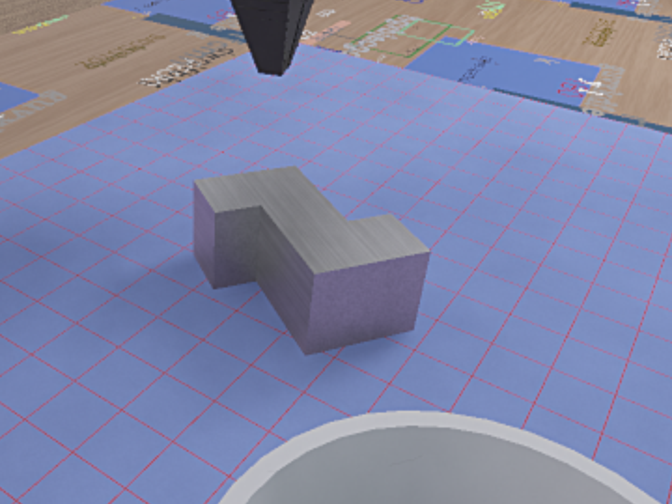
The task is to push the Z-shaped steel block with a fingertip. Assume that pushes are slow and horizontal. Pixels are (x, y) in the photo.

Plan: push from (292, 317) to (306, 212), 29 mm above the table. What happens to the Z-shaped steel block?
It slides, and turns counterclockwise by about 20° (seen from above).
